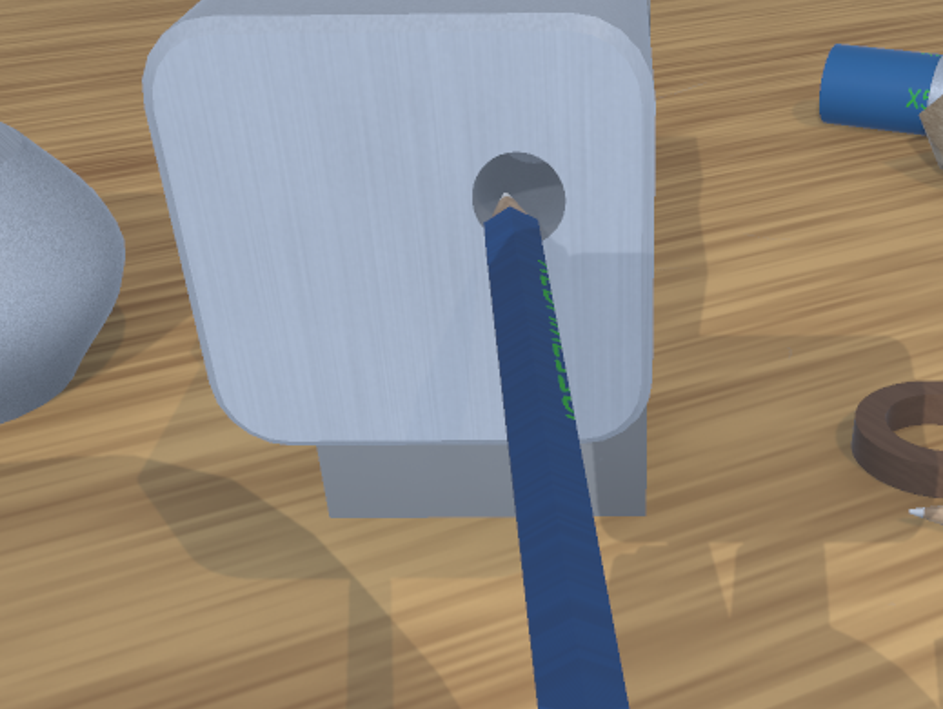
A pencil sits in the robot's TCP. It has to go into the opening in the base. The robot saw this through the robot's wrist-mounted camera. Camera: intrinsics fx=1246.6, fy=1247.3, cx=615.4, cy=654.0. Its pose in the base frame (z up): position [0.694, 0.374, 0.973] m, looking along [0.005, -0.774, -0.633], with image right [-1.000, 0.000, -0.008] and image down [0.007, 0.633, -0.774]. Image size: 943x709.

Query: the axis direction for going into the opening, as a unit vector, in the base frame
[0.00, -1.00, 0.00]
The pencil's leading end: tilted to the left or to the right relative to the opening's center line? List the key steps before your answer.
Leading end at x=505, y=195
50 mm back along its center line: x=539, y=422
If it were straight, that would be at x=467, y=388
The difference has a component of 77.1 px to the right
At about 11.04 px/mm, that's 77.1 / 11.04 = 7.0 mm
Its back end leans asin(7.0 / 50) = 8° that way, so its leading end points to the left
Answer: Left
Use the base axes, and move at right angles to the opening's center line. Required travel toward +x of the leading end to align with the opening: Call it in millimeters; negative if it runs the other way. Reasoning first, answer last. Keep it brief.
Move to the right ≈ 1.7 mm, along [-0.97, 0.00, -0.24]
Move away from the viewer ≈ 3.4 mm, along [0.24, 0.00, -0.97]
x: 1.7 × -0.97 + 3.4 × 0.24 = -0.8 mm
Answer: -0.8
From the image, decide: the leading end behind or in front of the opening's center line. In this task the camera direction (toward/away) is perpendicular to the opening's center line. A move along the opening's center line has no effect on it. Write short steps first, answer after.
Leading end at x=505, y=195, opening at x=518, y=200
Gap along the axis ≈ 8.9 mm
Pushed straight in, it lands at x=510, y=170
Its miss has a component of 26.8 px toward the viewer
Scale that way ≈ 7.84 px/mm
Offset = 26.8 / 7.84 = 3.4 mm
Answer: In front
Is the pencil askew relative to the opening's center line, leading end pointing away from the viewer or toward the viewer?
Toward
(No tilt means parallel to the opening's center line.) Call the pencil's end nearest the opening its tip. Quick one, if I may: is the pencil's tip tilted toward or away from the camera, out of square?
Toward
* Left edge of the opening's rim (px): x=472, y=189
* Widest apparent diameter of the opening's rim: 96 px
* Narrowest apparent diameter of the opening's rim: 91 px
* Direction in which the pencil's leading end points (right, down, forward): [-0.13, -0.68, 0.72]
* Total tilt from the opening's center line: 8 deg
